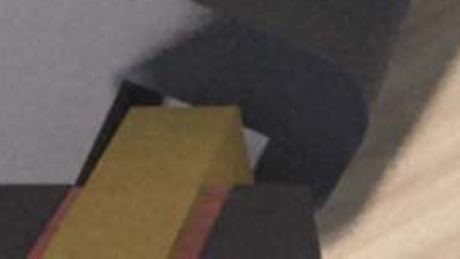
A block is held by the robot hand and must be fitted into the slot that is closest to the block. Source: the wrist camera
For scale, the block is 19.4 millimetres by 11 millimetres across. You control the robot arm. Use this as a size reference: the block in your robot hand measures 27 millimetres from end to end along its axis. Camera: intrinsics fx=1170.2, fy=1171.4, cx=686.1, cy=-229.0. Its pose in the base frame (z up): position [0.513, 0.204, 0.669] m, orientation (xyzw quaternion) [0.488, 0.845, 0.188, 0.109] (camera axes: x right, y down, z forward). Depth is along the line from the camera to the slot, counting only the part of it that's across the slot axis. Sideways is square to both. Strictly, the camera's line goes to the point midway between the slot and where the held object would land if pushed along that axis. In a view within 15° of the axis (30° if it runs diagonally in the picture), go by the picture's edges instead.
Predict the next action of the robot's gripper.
Twist the block 30 deg clockwise, as seen from its rear end. Move the block 3.3 mm left and 4.9 mm away from the camera. Then push it straight in.
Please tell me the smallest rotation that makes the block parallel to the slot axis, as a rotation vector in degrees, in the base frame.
[1, 0, 0]
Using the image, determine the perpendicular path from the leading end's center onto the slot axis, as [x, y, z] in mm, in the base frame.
[4.9, -3.3, 0.0]
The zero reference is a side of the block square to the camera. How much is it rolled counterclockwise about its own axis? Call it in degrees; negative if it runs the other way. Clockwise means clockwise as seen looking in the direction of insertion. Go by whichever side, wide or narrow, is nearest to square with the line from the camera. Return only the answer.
28
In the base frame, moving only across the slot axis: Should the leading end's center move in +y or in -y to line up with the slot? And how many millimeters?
-y, 3.3 mm
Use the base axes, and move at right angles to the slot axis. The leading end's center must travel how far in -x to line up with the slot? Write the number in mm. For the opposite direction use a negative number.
-4.9
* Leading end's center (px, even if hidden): (204, 172)
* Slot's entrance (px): (160, 187)
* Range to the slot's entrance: 14.6 cm
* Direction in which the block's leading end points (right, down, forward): [-0.02, -0.43, 0.90]
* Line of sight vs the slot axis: 49 deg
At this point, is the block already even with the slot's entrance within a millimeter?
Yes
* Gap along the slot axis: 0.3 mm
